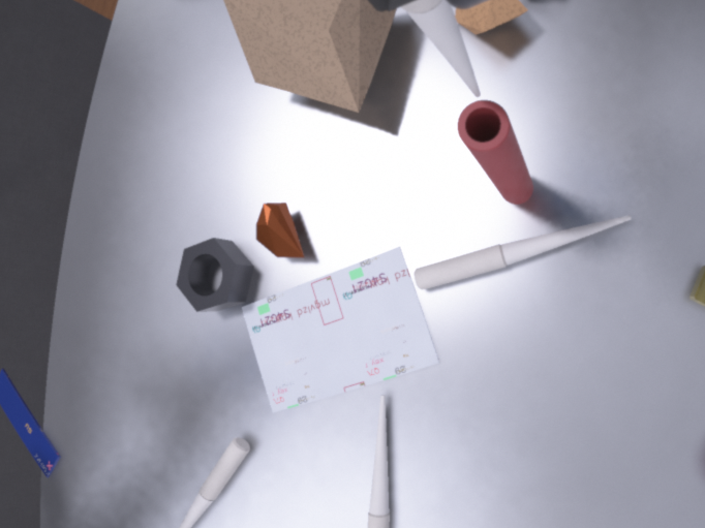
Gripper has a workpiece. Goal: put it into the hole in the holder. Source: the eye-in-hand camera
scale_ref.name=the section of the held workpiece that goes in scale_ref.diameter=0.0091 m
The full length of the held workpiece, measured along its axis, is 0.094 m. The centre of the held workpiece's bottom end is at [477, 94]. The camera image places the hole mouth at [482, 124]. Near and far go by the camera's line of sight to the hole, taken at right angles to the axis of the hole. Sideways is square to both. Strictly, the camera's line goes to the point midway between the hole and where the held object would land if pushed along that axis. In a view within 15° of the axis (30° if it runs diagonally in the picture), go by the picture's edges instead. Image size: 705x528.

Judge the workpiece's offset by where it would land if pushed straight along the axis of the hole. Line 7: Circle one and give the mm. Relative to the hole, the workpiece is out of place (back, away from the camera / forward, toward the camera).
Back, away from the camera, 8 mm

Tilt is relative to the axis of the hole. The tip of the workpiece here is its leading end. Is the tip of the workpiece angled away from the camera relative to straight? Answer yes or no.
no

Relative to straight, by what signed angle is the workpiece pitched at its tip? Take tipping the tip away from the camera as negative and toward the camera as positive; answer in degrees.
+2°

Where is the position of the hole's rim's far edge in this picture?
[475, 109]

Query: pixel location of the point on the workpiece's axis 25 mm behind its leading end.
[457, 56]

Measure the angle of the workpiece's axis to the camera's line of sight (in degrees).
24

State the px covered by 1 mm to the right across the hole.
3.7

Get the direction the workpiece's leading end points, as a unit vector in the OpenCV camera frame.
[0.40, 0.11, 0.91]

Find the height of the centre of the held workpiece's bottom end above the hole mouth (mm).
1

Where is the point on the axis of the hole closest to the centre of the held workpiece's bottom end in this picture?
[482, 123]

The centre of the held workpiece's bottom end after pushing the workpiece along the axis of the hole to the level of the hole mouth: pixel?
[478, 95]
